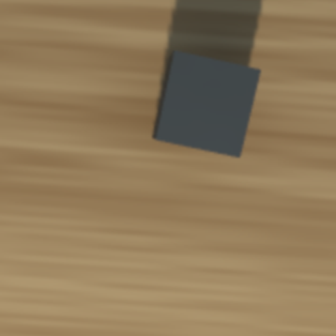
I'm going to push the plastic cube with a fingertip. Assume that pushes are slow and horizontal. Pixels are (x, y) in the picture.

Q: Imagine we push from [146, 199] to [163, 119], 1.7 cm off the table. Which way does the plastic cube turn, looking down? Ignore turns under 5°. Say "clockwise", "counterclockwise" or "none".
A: clockwise
